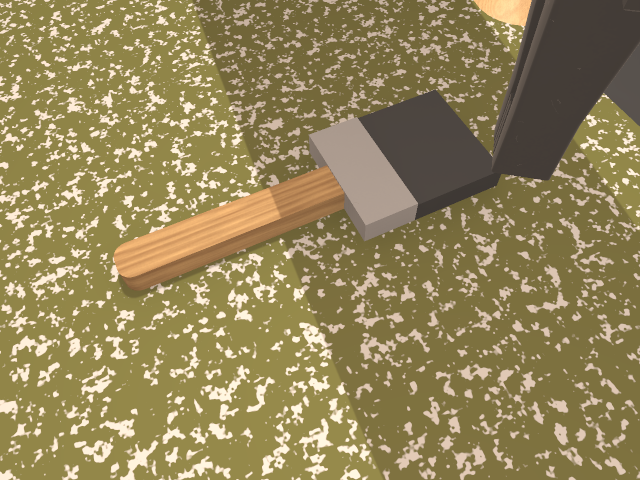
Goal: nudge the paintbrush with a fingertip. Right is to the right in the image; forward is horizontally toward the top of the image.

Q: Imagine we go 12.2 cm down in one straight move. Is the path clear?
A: No
